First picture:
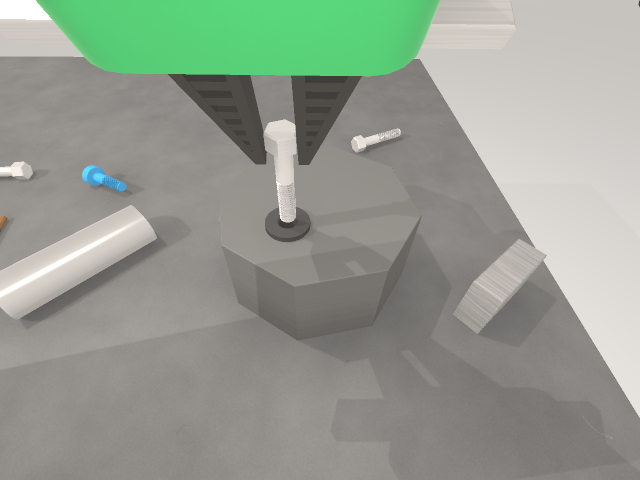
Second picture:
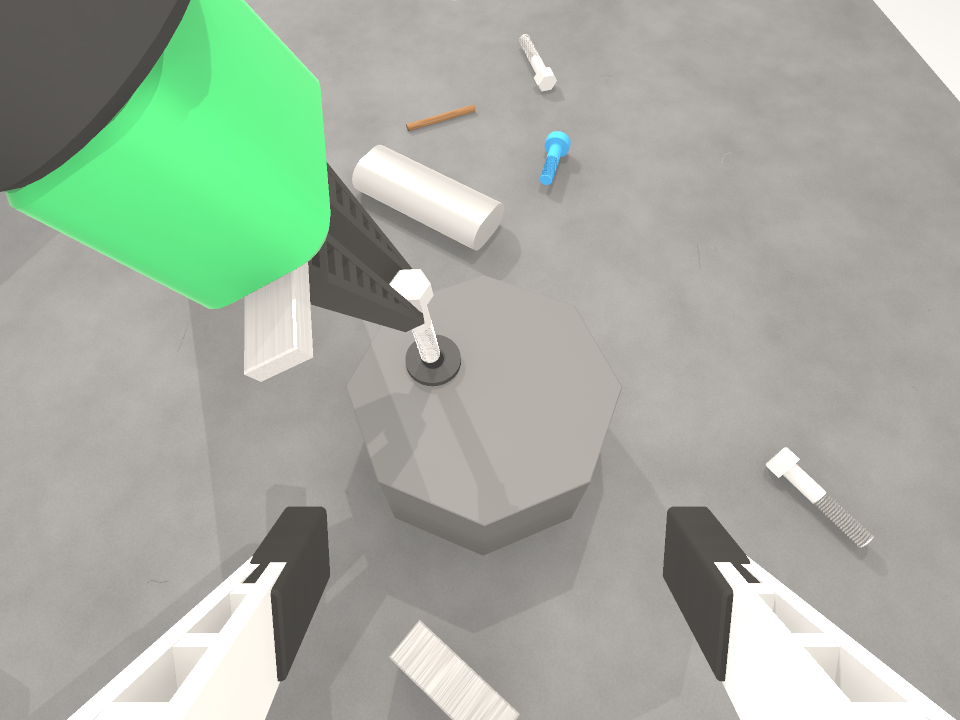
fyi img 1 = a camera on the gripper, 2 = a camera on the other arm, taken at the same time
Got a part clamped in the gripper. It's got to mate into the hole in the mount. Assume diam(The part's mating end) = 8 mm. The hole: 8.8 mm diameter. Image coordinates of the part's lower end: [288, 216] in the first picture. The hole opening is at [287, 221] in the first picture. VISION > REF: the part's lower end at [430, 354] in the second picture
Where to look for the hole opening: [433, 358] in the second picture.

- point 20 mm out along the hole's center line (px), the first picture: [285, 190]
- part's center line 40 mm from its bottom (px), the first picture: [283, 150]
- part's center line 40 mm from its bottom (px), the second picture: [413, 299]
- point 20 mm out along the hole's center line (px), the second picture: [429, 332]
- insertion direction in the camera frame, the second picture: [0.00, 0.48, 0.88]
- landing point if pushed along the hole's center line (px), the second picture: [431, 359]
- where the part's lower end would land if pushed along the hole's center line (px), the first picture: [288, 222]
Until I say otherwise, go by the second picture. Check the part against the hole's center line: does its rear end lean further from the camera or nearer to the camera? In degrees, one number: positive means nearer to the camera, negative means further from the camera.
0
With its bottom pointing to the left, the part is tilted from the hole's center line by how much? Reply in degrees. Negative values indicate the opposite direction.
-5
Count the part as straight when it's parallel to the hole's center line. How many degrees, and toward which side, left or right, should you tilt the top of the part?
5 degrees, right
